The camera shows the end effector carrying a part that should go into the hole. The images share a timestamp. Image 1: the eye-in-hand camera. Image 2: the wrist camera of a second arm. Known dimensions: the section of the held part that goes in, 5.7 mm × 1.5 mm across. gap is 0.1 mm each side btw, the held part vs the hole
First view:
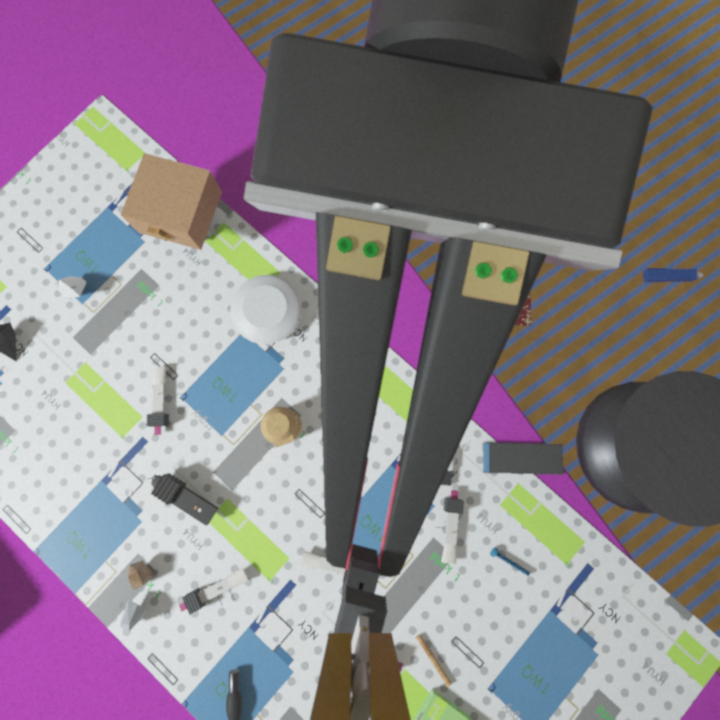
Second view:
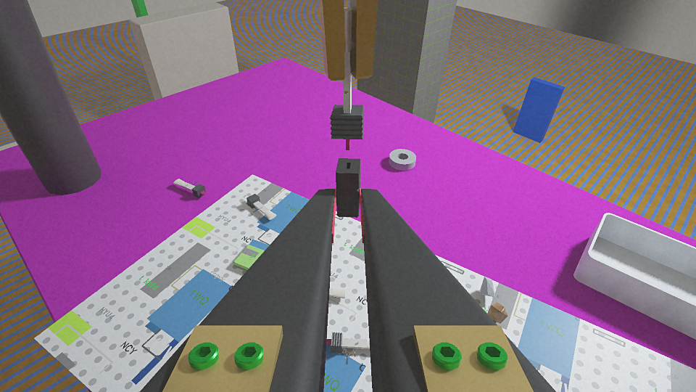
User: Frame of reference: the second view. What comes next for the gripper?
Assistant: It's lined up and straight, so guide it straight in.
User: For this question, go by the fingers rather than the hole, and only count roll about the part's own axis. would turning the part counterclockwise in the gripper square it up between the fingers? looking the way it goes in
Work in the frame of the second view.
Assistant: yes
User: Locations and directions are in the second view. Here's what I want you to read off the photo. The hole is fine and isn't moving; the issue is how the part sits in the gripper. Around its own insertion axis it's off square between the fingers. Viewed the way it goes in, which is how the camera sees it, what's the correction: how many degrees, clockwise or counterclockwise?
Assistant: 15.0 degrees counterclockwise
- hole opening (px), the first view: [360, 590]
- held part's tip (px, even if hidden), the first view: [360, 602]
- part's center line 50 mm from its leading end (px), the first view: [360, 701]
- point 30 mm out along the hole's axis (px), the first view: [360, 636]
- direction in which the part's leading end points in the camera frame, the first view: [0.00, 0.00, 1.00]
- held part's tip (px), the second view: [348, 147]
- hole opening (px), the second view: [348, 165]
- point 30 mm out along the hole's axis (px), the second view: [347, 99]
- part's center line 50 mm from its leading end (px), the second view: [346, 22]
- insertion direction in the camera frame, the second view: [0.01, 0.85, 0.52]
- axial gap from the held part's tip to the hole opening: 8.8 mm
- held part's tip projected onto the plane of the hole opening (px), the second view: [348, 165]
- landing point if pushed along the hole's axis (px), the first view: [360, 590]
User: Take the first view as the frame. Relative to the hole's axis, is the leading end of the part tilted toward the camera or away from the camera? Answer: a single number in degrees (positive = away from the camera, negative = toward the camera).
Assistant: -0.1
